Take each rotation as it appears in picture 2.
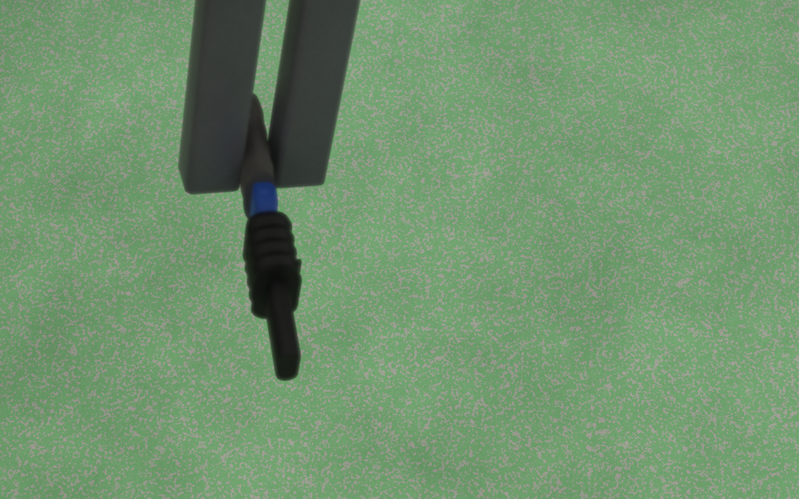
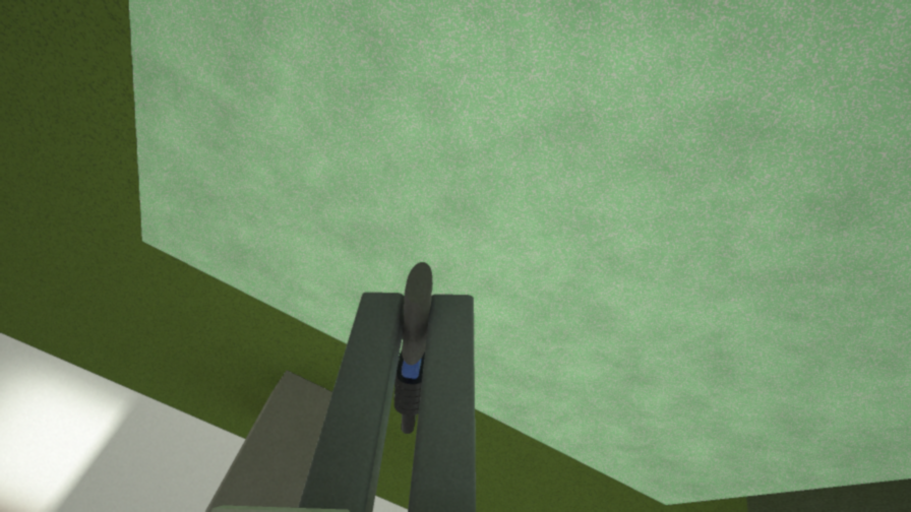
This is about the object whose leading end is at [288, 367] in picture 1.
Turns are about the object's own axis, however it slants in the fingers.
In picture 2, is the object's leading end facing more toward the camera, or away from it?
Away
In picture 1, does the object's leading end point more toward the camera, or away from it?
Toward
